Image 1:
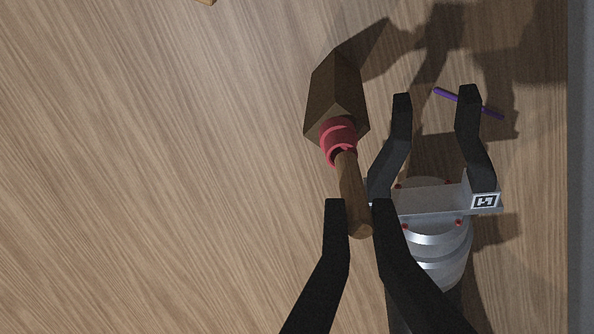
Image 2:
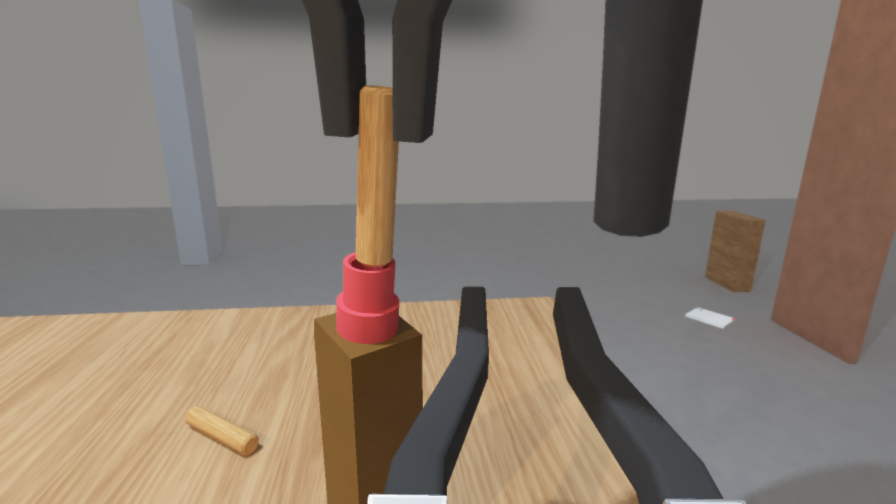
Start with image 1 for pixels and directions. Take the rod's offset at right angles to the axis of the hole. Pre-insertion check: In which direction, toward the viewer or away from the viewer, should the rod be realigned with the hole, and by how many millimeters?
Toward the viewer, 1.1 mm
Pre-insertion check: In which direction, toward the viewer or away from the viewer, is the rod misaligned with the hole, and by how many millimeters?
Away from the viewer, 1.1 mm
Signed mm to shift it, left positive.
1.4 mm
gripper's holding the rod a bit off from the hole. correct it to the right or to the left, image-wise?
to the left
